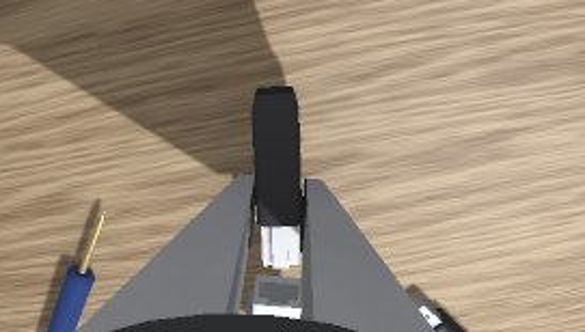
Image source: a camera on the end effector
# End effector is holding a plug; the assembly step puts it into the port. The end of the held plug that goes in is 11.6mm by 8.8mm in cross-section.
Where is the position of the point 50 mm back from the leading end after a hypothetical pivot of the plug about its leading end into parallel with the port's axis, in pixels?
(293, 119)
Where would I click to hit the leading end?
(281, 261)
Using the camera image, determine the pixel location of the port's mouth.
(278, 291)
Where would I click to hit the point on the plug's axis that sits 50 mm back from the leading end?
(275, 109)
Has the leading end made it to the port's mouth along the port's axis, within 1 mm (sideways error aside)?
No
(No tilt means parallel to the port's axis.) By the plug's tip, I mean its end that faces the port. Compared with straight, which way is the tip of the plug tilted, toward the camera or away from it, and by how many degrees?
Toward the camera, 11°
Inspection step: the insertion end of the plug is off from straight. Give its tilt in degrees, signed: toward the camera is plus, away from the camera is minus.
11°
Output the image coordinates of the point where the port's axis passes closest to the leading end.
(281, 261)
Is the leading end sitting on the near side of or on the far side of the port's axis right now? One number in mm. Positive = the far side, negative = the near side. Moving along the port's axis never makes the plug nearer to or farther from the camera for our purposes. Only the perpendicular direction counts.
0.2
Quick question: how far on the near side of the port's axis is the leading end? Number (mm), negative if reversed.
-0.2
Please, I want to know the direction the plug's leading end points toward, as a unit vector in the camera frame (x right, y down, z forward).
[0.08, 0.95, 0.32]
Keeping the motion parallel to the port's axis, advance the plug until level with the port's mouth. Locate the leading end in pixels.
(278, 290)
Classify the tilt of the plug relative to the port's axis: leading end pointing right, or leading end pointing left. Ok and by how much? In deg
Right, 6°
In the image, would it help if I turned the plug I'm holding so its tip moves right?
No
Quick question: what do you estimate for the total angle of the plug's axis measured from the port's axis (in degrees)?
12°
